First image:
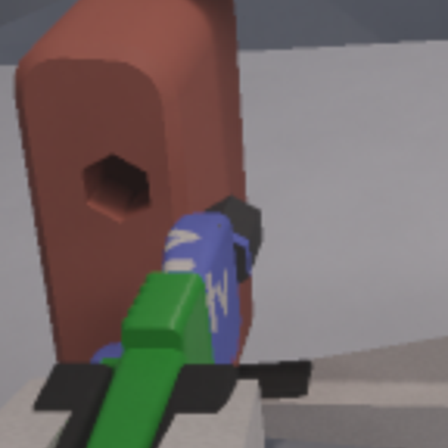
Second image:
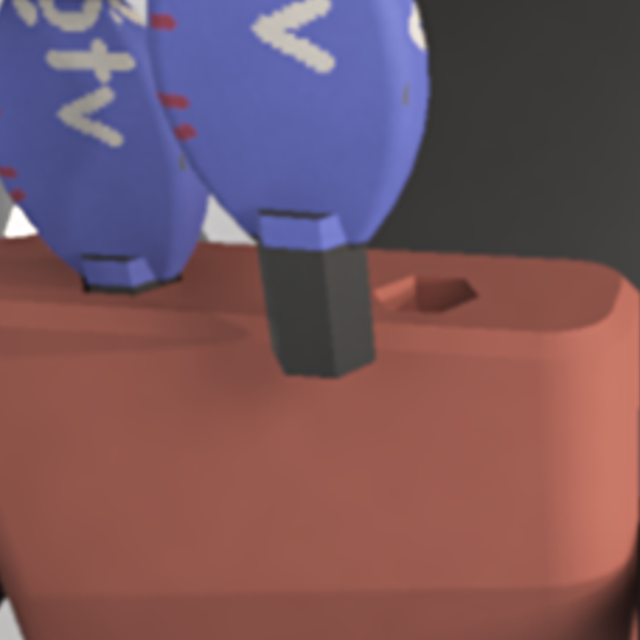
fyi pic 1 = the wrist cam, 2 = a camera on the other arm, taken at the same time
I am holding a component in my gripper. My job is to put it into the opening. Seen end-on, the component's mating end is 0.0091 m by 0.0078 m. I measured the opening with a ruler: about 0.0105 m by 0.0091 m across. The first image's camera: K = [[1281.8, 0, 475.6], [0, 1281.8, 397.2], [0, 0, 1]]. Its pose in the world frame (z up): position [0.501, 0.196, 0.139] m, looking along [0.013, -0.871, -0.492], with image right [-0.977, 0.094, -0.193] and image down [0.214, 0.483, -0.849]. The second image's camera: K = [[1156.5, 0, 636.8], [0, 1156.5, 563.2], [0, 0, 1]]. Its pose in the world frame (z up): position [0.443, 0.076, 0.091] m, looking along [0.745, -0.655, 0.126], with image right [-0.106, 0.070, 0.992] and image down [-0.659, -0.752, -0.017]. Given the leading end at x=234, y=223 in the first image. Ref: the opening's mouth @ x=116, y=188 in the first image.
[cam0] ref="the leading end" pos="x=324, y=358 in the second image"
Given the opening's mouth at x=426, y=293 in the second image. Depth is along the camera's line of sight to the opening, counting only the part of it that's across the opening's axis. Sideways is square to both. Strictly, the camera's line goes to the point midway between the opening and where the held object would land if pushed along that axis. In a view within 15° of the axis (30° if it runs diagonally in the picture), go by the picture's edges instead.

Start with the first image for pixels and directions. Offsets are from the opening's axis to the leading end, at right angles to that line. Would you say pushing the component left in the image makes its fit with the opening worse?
No
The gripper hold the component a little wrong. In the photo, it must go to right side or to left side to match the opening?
Left side
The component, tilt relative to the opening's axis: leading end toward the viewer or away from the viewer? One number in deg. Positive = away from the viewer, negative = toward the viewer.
+2
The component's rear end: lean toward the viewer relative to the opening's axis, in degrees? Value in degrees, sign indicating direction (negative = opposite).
+2
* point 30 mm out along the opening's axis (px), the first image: x=53, y=290
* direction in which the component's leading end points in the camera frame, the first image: [0.01, -0.51, 0.86]
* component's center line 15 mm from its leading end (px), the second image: x=303, y=181
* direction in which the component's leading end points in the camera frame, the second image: [-0.05, 0.82, 0.57]
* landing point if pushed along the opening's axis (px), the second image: x=324, y=361
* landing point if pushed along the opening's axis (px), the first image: x=235, y=222
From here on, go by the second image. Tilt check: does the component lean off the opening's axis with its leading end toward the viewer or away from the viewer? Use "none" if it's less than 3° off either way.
none
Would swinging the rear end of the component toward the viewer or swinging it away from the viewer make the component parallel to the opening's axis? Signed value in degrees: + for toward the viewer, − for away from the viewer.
-1
